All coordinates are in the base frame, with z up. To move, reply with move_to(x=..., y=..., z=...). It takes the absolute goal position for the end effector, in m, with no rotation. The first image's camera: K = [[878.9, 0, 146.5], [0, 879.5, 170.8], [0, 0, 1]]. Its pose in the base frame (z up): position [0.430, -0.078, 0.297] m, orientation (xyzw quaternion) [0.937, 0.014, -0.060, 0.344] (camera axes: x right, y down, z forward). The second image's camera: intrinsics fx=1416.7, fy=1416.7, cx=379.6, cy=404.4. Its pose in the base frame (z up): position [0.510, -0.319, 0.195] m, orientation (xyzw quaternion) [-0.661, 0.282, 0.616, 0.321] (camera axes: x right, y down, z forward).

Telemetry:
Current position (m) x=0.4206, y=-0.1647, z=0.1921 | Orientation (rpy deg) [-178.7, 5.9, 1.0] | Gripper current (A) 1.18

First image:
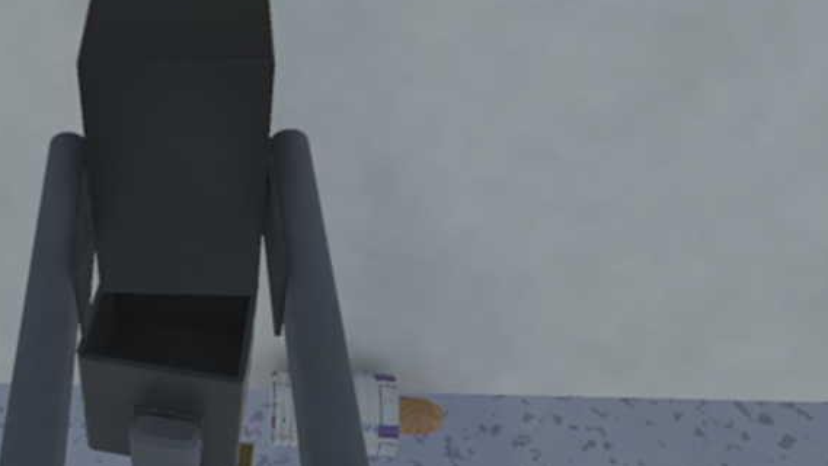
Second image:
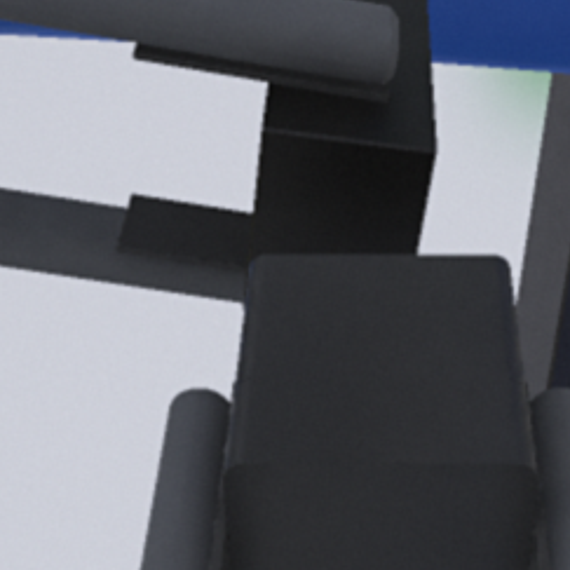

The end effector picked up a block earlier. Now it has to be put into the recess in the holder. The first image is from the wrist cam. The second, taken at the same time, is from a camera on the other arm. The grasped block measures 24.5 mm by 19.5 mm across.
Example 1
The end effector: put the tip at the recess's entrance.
move_to(x=0.4186, y=-0.1880, z=0.1863)
